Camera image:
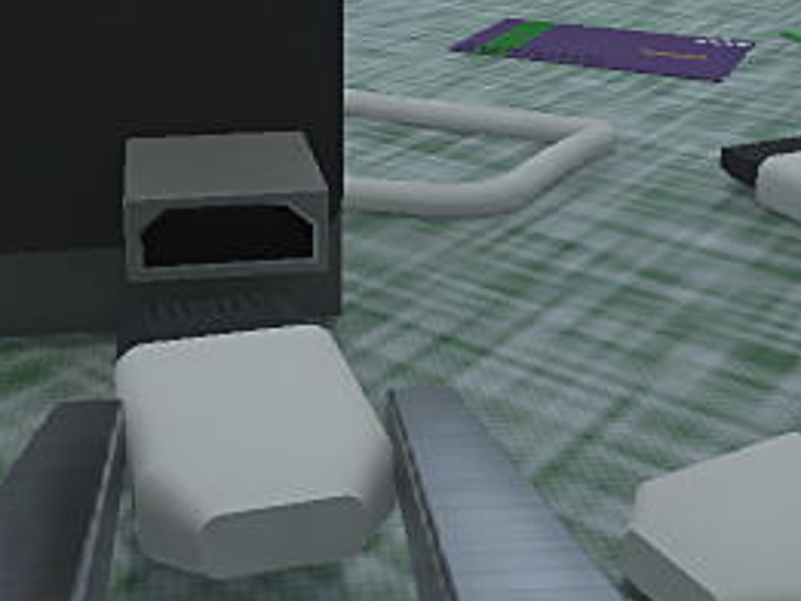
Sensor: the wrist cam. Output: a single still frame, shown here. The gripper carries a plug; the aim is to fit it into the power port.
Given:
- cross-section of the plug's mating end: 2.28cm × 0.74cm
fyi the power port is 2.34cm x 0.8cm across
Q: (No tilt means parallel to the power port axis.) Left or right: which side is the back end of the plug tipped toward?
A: Right
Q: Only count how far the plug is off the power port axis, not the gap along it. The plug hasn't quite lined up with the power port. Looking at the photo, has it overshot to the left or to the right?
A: It has overshot to the left.
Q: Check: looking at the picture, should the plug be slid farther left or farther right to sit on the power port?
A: Farther right
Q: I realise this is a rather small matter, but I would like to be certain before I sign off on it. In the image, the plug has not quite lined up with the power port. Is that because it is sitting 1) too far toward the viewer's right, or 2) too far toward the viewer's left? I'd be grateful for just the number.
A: 2
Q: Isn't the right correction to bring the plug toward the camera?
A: Yes
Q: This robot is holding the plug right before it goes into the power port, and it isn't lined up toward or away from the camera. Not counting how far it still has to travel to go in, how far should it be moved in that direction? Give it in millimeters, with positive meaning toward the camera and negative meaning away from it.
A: +3.9 mm
